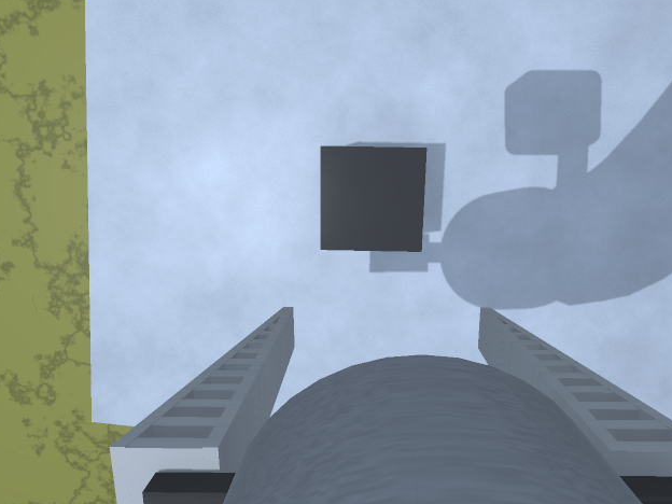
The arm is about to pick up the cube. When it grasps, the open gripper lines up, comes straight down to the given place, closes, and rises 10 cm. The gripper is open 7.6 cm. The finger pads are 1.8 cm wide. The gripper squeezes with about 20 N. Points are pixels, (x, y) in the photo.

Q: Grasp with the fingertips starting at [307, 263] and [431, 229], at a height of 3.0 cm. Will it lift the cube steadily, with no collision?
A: No.
